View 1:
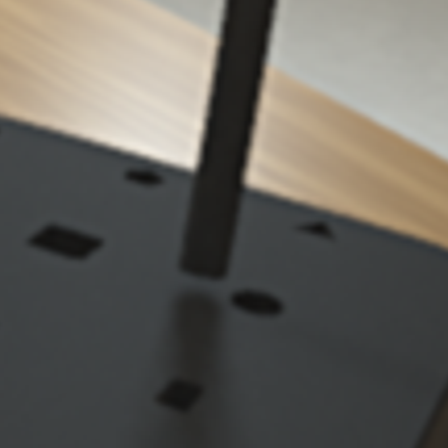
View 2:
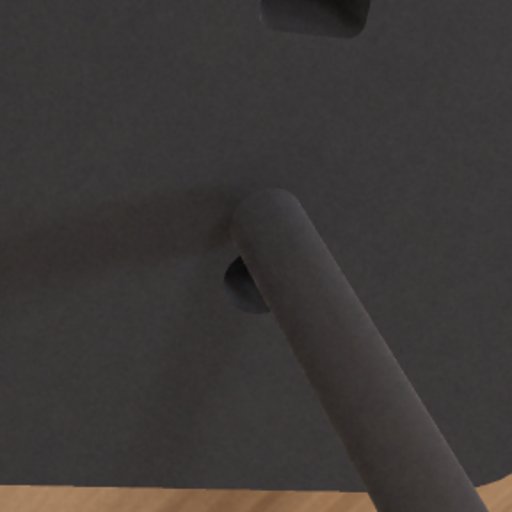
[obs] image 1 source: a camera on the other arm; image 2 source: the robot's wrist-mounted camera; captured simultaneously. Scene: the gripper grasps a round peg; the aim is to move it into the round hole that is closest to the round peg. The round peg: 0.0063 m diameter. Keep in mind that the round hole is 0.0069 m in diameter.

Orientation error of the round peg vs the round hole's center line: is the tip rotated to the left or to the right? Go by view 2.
Left

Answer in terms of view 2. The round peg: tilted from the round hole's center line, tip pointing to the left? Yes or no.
Yes
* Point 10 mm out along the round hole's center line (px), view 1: (272, 228)
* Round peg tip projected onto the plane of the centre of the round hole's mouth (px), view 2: (262, 207)
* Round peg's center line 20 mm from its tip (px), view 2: (350, 369)
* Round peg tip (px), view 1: (202, 271)
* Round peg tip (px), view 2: (266, 223)
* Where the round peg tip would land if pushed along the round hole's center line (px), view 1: (199, 288)
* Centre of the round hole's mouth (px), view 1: (257, 302)

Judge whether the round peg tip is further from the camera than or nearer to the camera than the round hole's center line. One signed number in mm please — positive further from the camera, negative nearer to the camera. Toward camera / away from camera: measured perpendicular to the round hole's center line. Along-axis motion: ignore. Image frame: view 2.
-7.2

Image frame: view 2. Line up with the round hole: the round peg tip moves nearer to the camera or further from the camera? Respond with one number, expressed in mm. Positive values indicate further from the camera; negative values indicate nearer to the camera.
7.2
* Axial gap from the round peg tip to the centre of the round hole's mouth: 2.4 mm
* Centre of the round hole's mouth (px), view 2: (261, 281)
